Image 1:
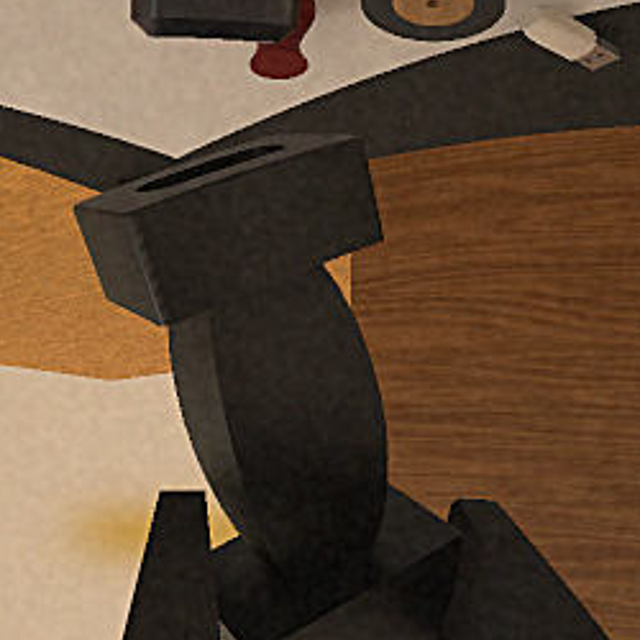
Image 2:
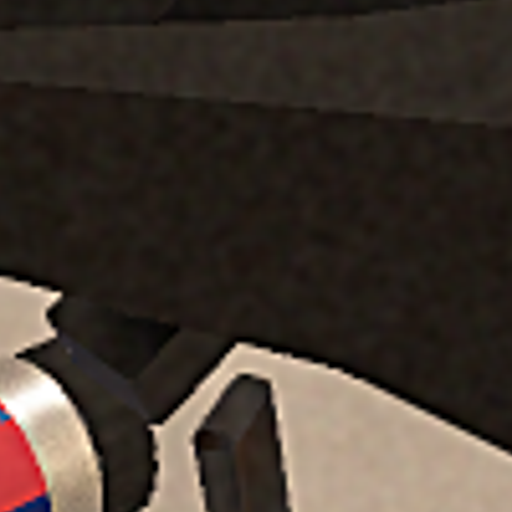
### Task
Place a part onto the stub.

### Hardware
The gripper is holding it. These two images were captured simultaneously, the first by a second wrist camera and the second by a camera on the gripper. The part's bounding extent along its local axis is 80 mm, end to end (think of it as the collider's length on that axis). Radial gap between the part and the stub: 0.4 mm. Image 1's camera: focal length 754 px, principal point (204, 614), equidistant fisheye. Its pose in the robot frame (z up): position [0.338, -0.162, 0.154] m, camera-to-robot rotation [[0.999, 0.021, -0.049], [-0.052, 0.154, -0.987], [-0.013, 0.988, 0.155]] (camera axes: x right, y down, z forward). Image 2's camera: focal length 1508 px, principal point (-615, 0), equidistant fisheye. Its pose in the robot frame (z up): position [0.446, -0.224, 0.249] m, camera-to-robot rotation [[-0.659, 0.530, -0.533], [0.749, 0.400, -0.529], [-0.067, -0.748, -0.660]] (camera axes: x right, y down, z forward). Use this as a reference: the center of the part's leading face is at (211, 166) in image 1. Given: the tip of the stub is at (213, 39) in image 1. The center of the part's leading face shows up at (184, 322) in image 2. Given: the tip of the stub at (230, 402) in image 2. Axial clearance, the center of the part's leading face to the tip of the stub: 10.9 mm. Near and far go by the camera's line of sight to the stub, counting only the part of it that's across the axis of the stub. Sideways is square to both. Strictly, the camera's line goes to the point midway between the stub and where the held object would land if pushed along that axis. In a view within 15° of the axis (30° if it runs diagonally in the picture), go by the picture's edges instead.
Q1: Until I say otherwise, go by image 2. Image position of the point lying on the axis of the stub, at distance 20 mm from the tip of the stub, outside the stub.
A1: (200, 251)

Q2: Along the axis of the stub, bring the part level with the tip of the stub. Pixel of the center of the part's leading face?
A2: (201, 401)

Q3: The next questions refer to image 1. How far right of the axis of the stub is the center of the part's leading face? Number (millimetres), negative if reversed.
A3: 0.4

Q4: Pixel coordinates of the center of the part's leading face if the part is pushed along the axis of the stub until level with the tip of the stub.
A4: (218, 40)

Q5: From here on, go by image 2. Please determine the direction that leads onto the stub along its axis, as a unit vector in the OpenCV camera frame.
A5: [0.42, 0.88, 0.24]

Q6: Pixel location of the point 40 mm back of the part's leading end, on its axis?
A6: (40, 72)

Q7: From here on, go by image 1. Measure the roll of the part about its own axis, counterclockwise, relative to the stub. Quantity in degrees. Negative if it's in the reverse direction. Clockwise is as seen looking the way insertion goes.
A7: -23

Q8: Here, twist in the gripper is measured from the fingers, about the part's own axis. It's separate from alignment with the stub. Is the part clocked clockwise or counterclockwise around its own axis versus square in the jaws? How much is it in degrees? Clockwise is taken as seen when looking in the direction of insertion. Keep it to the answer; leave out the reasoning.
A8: clockwise, 23°

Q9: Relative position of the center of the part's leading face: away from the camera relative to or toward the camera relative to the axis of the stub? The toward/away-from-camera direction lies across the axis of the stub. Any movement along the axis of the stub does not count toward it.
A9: away

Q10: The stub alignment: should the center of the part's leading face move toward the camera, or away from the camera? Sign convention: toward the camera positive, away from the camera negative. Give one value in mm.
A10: 3.5

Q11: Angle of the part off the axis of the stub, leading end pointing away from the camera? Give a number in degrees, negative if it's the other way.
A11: -1

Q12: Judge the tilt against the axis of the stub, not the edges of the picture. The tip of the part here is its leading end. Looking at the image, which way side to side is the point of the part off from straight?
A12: Left

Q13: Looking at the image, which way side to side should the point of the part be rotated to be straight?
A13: Right

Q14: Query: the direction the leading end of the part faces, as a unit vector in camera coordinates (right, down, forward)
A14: [-0.28, -0.71, -0.65]

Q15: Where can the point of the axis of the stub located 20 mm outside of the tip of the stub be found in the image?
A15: (200, 277)

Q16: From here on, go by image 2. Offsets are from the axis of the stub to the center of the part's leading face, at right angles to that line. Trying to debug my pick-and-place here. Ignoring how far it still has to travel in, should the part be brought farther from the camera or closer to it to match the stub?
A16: Closer
